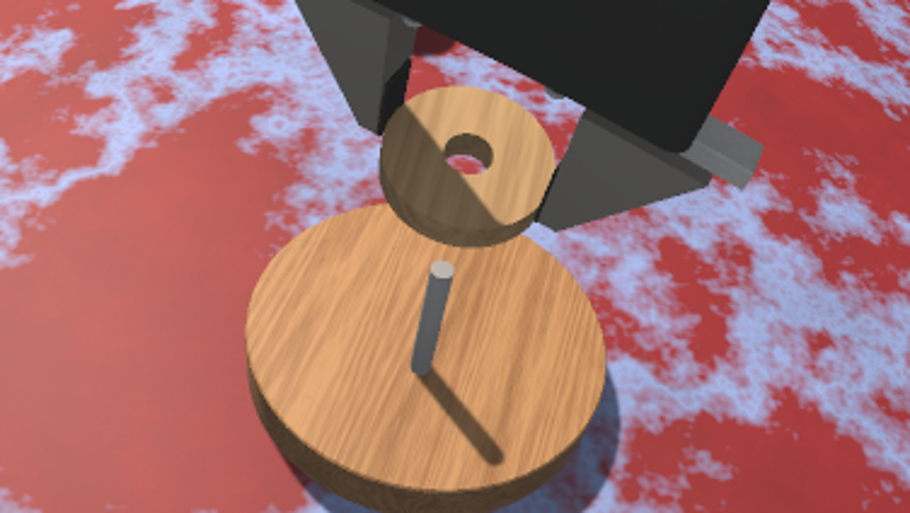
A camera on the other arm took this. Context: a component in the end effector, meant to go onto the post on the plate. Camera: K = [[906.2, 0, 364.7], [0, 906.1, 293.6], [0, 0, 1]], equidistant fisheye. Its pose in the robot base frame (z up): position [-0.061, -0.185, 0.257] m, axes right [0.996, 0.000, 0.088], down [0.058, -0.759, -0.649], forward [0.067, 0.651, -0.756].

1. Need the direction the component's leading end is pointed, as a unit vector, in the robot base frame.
[0.03, 0.24, -0.97]
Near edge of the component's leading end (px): [447, 245]
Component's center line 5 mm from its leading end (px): [466, 163]
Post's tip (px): [442, 269]
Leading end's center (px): [463, 174]
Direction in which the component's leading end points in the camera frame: [-0.05, 0.45, 0.89]
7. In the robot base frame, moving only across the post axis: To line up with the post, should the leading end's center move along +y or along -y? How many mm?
-y, 1.1 mm
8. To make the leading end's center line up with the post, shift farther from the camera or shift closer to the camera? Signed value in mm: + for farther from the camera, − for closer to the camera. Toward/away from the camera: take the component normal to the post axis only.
-1.2
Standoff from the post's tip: 35.8 mm
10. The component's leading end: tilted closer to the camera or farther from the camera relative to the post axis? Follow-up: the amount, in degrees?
Farther, 14°
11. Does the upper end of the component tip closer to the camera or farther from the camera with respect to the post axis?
Closer
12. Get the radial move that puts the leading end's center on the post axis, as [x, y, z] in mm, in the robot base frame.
[-0.3, -1.1, 0.0]
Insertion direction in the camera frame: [-0.09, 0.65, 0.76]
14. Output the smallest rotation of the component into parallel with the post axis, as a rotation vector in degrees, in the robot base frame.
[-14, 2, 0]
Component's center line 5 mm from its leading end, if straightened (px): [466, 160]
